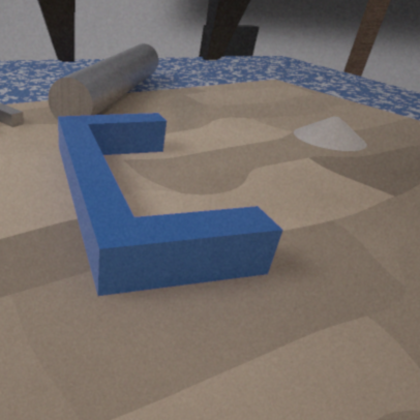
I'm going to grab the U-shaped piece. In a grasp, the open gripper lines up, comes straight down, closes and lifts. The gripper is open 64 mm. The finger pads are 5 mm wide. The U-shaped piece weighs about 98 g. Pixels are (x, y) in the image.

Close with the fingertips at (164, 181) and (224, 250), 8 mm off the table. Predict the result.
A finger hits the U-shaped piece on the way in.
